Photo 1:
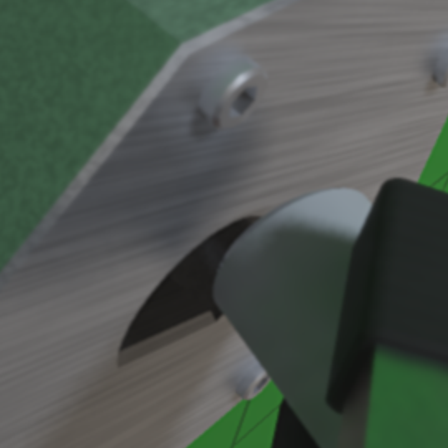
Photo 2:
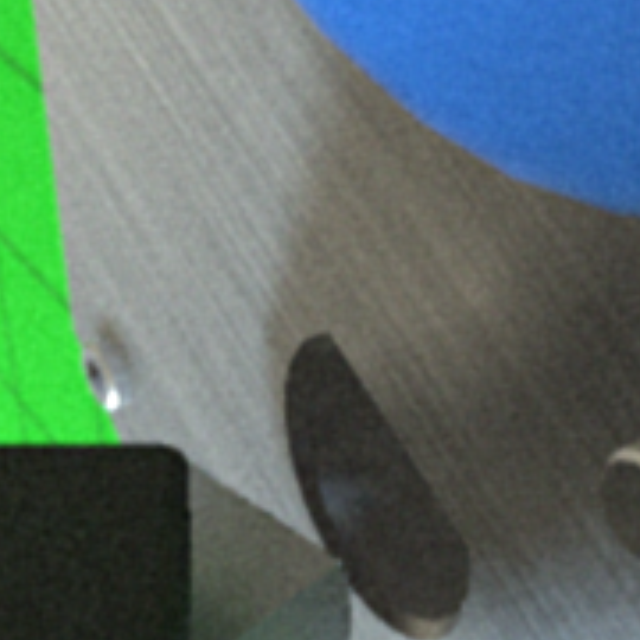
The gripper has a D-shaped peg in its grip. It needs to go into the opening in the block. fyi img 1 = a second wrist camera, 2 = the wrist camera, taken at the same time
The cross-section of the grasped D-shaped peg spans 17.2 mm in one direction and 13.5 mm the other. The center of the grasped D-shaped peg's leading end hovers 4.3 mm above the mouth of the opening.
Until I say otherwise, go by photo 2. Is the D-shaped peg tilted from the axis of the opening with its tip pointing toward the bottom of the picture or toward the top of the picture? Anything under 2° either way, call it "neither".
up

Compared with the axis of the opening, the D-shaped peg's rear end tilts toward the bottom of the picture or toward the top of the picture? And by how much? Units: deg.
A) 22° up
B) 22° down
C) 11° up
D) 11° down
D

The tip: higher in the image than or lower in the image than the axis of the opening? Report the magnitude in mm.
lower, 0.9 mm

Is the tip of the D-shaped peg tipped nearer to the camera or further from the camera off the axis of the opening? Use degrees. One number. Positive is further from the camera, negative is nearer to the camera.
11

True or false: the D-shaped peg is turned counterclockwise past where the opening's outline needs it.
True

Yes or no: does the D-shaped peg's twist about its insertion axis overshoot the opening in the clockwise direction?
No

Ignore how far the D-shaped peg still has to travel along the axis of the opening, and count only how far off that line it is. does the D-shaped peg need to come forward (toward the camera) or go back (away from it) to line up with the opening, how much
forward, 9.7 mm

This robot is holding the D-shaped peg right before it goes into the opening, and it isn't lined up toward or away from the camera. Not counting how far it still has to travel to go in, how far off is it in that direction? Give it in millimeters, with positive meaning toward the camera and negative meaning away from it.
-9.7 mm
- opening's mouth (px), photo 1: (197, 296)
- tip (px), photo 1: (288, 244)
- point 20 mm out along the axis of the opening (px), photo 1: (354, 426)
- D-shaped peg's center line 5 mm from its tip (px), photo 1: (317, 283)
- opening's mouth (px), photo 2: (370, 490)
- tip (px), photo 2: (262, 553)
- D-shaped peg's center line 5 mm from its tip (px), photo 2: (209, 593)
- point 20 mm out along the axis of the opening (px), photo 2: (76, 616)
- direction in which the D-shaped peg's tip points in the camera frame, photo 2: [0.69, -0.52, 0.50]
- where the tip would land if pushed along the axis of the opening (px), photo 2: (317, 530)
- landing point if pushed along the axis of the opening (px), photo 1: (254, 217)

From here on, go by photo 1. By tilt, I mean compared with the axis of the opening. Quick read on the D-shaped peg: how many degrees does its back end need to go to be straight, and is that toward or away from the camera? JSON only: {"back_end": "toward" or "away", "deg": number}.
{"back_end": "away", "deg": 9}
